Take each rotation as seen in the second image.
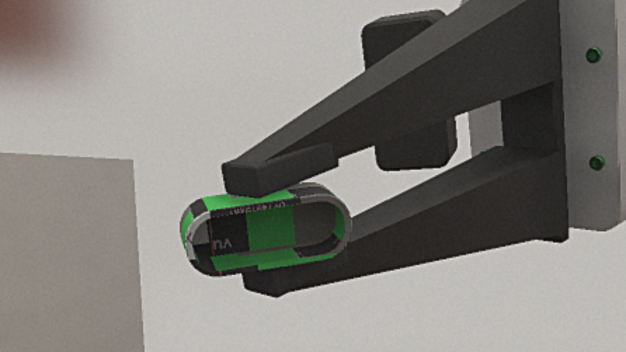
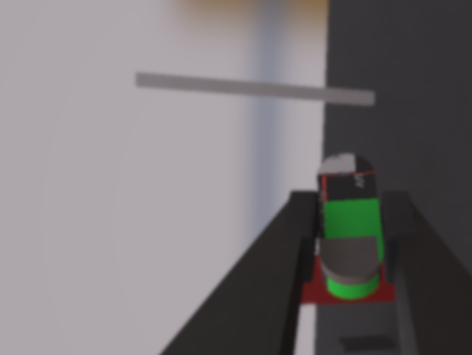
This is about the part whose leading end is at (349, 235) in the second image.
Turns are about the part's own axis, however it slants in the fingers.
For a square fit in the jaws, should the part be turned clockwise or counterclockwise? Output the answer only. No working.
clockwise
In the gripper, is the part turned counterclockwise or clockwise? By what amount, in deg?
4 degrees counterclockwise
